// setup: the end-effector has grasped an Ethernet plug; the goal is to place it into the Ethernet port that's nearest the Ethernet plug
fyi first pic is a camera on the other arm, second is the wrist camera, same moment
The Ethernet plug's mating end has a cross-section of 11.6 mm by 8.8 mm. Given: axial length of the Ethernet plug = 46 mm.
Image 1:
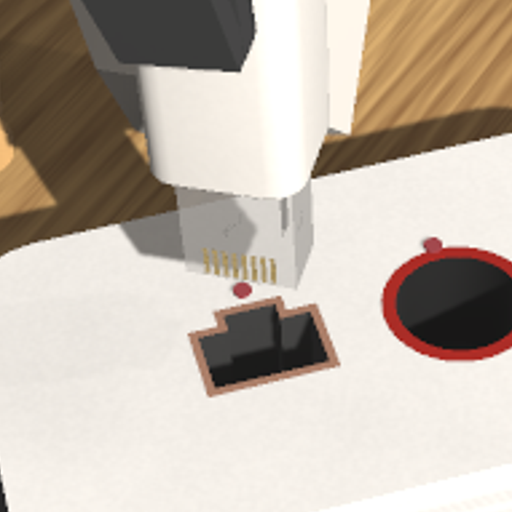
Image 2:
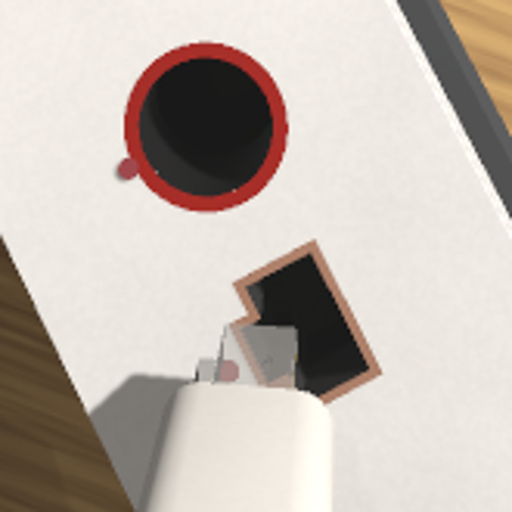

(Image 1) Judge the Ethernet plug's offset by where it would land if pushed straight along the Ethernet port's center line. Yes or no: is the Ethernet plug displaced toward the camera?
No

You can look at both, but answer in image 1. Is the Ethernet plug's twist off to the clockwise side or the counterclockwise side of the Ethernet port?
clockwise

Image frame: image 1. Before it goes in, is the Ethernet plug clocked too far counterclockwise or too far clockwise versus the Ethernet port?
clockwise
